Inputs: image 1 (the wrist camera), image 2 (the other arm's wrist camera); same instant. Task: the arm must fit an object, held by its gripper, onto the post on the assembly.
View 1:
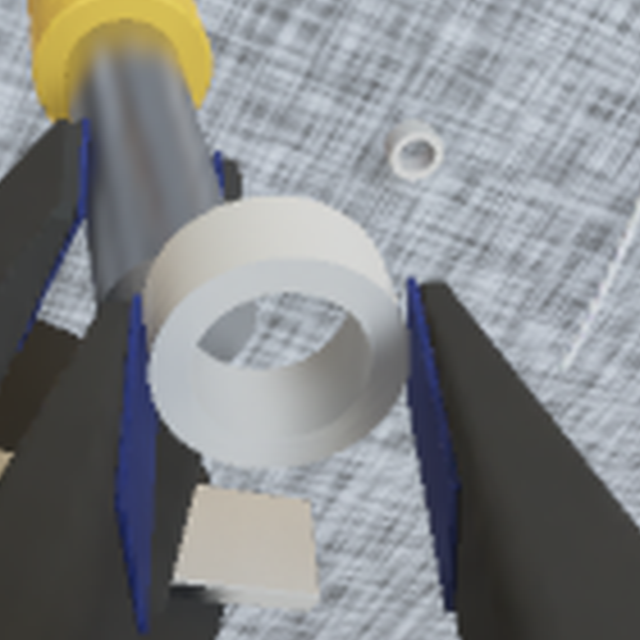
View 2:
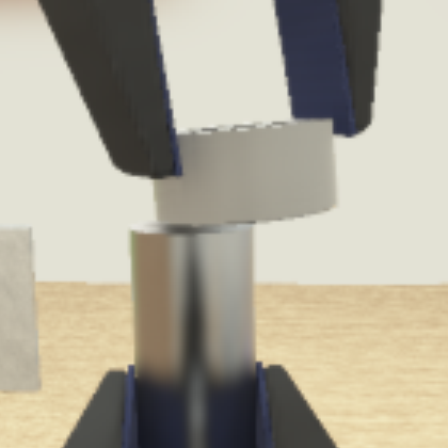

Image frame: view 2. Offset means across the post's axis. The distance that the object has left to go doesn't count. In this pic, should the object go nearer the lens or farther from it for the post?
Nearer

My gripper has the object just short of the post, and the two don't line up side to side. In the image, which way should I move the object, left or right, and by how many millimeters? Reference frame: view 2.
Left, 6.6 mm

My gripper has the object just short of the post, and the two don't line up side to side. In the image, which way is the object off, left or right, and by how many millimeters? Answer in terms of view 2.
Right, 6.6 mm

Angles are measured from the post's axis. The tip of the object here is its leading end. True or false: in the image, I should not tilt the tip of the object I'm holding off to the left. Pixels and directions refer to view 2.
False

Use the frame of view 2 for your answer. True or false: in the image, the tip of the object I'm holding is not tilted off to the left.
True
